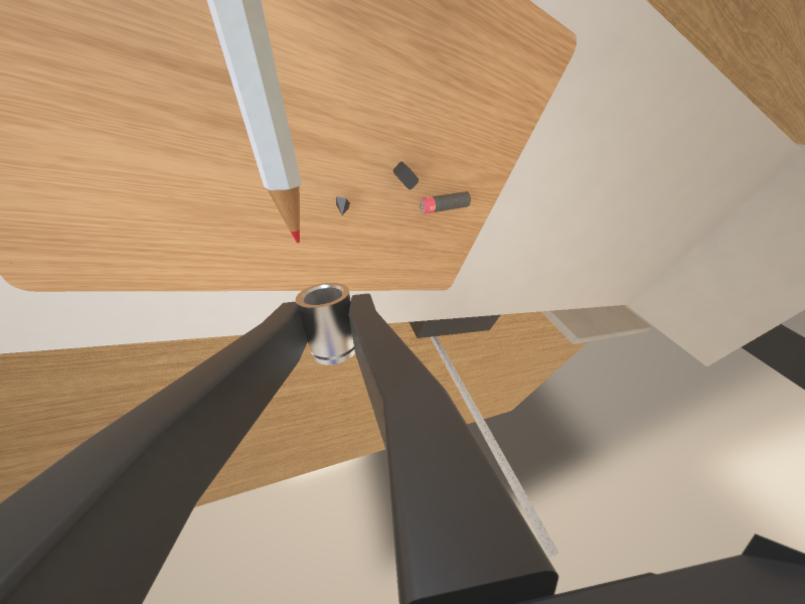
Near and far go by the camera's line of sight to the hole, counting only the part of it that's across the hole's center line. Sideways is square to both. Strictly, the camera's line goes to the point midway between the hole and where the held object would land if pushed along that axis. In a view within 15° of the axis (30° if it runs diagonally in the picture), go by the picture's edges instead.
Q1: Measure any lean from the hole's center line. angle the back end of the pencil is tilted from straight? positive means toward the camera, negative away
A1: +8°
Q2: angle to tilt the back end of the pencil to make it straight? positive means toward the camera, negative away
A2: -8°
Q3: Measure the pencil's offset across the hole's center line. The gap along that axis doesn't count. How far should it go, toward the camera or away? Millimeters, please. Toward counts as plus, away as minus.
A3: -16.6 mm
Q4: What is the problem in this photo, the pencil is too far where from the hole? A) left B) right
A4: A
